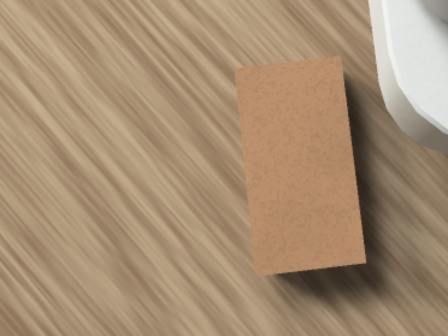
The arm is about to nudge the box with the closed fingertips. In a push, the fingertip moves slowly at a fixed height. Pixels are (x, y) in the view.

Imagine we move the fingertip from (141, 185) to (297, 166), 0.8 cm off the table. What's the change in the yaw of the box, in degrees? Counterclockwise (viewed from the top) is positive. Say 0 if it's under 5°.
0
